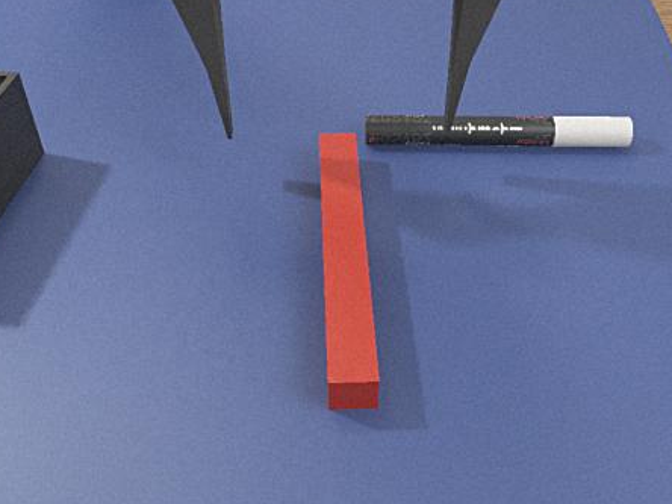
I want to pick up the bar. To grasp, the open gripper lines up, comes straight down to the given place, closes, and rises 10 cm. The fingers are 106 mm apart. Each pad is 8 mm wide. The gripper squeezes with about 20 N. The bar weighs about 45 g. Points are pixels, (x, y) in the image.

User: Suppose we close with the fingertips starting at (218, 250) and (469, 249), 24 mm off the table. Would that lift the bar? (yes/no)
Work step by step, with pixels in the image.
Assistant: Way in: clear.
Between the pads: nothing. They close 7 mm short of it.
Answer: no
